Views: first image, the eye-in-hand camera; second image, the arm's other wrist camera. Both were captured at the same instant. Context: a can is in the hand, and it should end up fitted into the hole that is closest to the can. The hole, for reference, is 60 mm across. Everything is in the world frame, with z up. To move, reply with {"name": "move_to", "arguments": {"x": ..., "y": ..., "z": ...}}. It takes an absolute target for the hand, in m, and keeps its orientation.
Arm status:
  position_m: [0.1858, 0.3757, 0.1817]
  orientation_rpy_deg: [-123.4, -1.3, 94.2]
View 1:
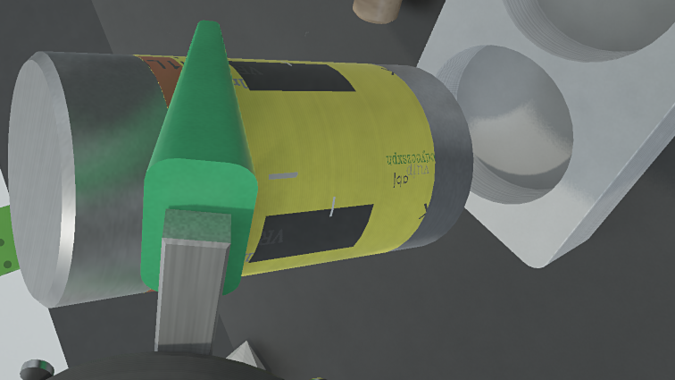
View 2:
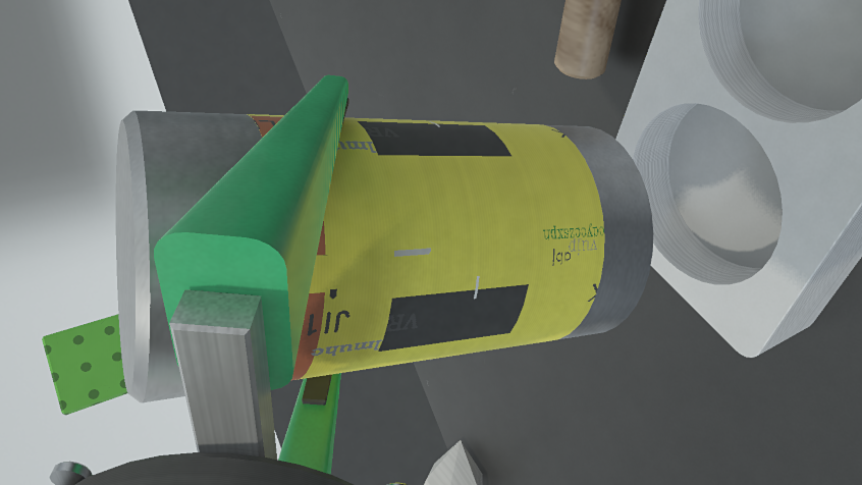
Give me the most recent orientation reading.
[-123.4, -1.3, 94.2]

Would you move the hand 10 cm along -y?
{"name": "move_to", "arguments": {"x": 0.1858, "y": 0.2757, "z": 0.1817}}

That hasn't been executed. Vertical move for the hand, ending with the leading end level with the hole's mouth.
{"name": "move_to", "arguments": {"x": 0.1858, "y": 0.3757, "z": 0.1313}}
